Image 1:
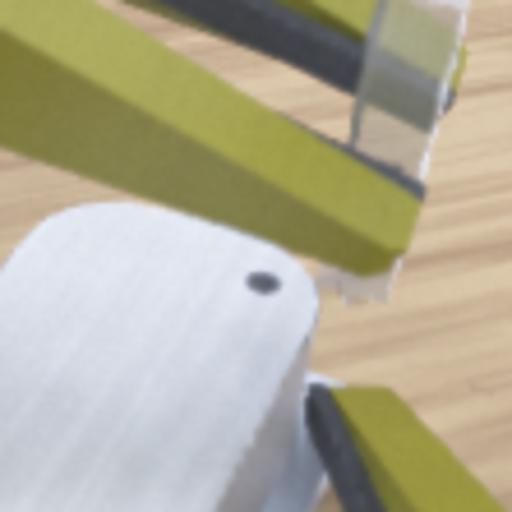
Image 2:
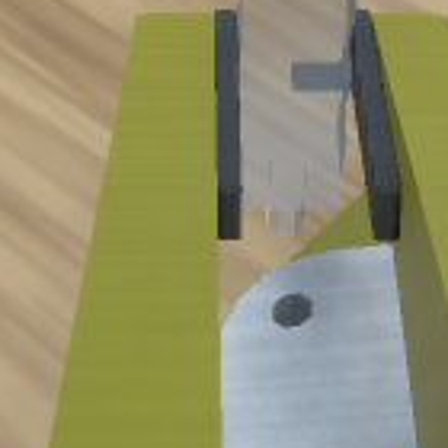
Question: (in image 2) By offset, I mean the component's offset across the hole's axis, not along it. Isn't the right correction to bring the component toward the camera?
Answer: Yes
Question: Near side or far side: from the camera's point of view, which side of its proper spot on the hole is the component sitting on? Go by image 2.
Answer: Far side
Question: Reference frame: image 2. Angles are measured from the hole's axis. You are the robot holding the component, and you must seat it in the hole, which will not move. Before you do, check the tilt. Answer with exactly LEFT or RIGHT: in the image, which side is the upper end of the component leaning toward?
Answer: RIGHT
